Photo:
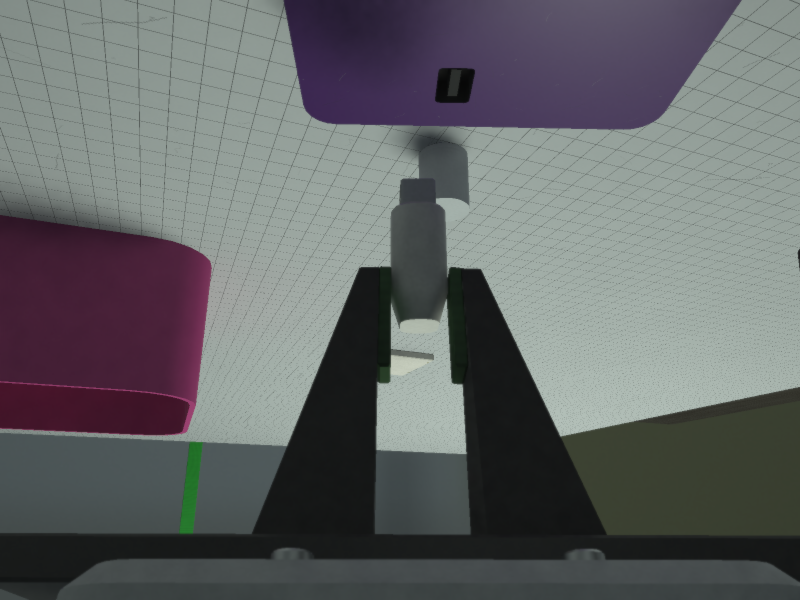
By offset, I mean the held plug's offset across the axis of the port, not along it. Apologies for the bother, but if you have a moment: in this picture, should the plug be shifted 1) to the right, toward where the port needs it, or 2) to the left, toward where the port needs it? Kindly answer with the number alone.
1

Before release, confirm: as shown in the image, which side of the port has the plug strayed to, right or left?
Left

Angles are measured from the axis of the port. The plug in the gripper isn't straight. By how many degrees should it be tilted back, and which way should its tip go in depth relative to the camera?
2°, tip away from the camera

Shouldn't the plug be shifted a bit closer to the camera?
Yes
